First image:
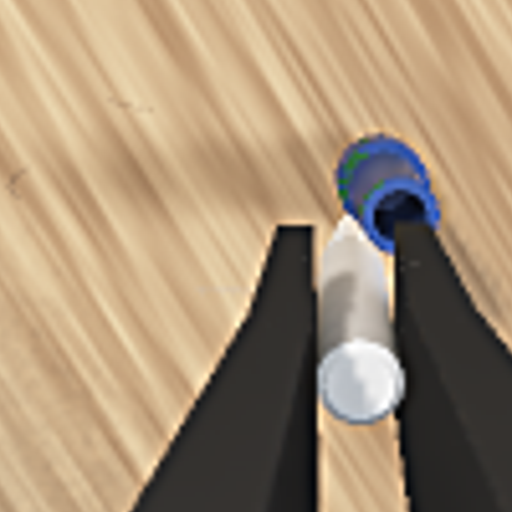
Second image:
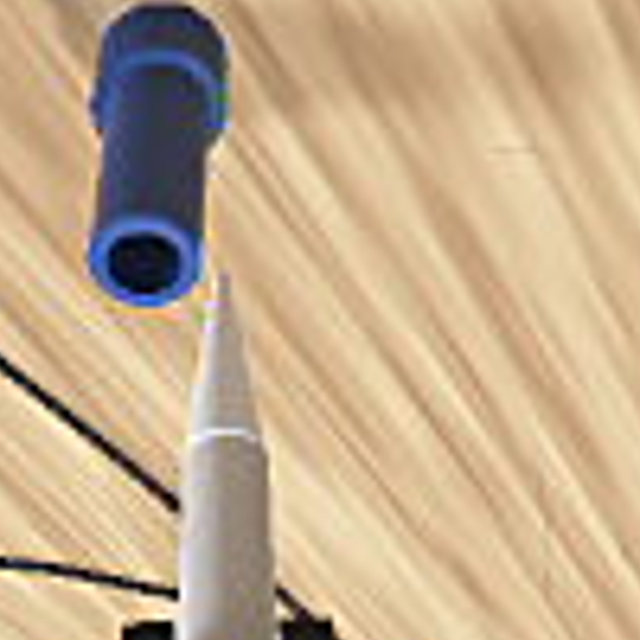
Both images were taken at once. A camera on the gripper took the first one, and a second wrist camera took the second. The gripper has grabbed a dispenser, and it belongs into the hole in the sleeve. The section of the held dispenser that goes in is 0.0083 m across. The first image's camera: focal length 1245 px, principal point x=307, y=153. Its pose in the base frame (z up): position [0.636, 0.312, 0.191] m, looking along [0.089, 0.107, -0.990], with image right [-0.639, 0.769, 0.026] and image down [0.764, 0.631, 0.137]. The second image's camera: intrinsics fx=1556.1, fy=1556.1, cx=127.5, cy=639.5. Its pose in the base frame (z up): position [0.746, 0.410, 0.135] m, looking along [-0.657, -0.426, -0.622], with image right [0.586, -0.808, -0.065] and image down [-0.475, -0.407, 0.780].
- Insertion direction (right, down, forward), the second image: [0.07, -0.78, 0.62]
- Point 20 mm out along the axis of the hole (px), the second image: x=132, y=385
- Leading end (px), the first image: x=347, y=220
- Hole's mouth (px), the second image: x=144, y=264
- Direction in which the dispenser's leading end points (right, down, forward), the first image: [0.02, -0.16, 0.99]
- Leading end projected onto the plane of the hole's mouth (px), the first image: x=346, y=217
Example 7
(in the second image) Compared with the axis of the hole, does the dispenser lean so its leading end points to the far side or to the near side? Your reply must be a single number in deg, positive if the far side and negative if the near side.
1
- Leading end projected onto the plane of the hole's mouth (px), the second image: x=221, y=262
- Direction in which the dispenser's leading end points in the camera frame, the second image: [0.03, -0.77, 0.64]
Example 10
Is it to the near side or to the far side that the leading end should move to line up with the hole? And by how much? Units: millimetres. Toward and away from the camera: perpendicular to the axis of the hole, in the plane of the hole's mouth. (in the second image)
Far side, 0.9 mm
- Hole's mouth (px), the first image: x=400, y=216
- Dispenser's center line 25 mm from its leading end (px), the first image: x=350, y=257
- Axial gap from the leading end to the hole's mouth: 2.3 mm
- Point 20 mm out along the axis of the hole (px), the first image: x=413, y=242
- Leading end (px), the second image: x=221, y=275
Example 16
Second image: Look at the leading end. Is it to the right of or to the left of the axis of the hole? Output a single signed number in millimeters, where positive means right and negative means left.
8.7
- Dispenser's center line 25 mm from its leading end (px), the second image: x=224, y=429
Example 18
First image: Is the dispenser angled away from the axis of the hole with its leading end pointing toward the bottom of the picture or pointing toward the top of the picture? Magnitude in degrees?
Up, 1°
